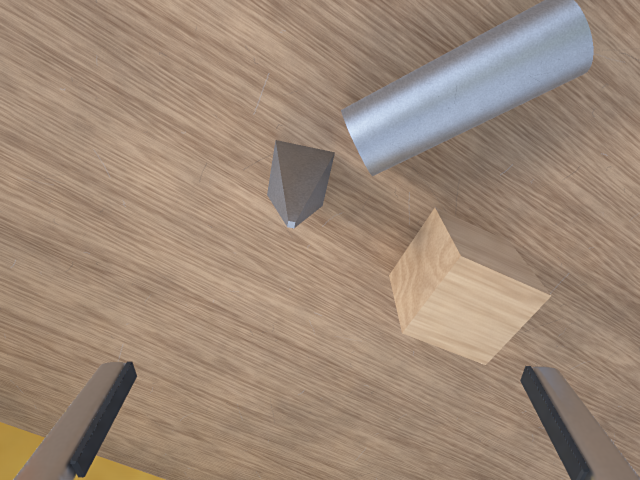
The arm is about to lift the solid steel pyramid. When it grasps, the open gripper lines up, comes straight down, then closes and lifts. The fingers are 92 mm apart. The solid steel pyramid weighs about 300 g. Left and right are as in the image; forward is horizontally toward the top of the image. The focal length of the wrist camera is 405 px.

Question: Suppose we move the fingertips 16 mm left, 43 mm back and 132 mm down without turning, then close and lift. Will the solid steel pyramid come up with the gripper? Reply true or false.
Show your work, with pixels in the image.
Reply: Open fingertips: (219, 244) and (378, 245)
Their height above the table: 50 mm
Way in: clear.
Between the pads: nothing. They close 14 mm to the side of it.
Answer: false
